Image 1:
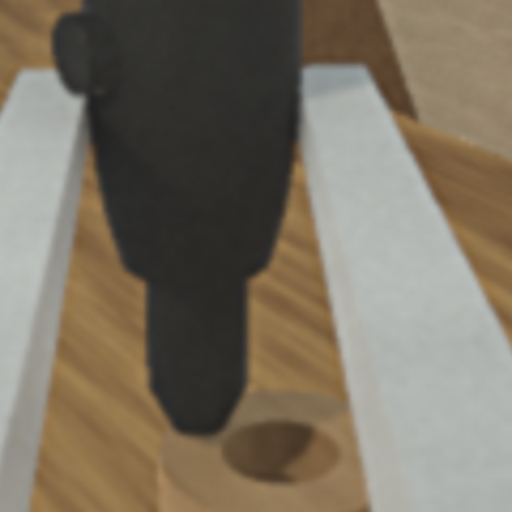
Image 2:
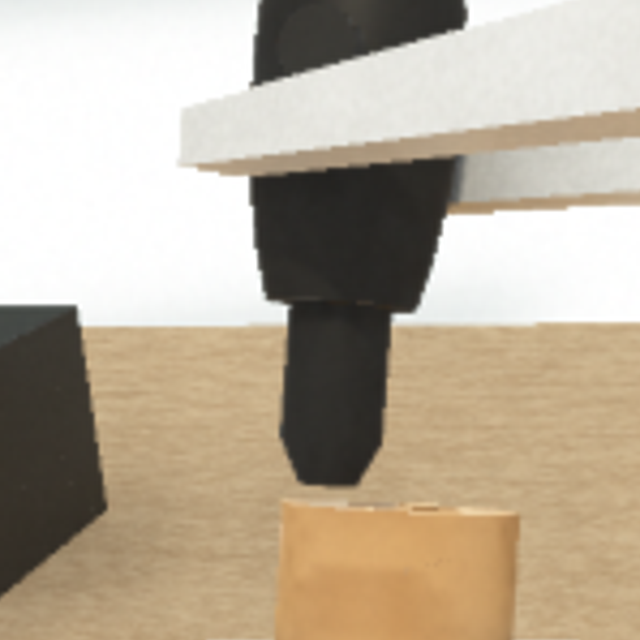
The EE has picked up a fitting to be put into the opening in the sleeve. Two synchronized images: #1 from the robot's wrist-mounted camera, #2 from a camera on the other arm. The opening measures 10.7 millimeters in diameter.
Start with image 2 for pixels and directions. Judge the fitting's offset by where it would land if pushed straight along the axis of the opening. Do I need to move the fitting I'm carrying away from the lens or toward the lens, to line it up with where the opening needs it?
I need to move it away from the lens.
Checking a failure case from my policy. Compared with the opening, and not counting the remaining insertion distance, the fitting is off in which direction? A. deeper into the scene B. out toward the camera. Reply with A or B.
B
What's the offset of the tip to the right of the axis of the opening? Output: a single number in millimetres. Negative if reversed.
-6.7
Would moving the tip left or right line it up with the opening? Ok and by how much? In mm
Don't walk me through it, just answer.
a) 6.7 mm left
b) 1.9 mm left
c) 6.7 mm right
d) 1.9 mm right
c
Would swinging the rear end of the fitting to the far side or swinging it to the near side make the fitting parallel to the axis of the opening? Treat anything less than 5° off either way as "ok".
ok
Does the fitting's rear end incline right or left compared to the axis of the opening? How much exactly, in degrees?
right, 1°
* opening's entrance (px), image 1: [280, 451]
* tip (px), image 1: [198, 421]
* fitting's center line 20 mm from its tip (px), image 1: [195, 214]
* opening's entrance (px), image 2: [400, 507]
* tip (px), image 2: [327, 485]
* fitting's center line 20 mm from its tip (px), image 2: [344, 263]
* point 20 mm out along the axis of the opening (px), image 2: [411, 291]
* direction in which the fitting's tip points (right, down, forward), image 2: [-0.07, 1.00, 0.00]
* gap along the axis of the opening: 1.8 mm
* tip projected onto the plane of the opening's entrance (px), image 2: [326, 505]
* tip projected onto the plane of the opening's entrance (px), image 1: [199, 440]
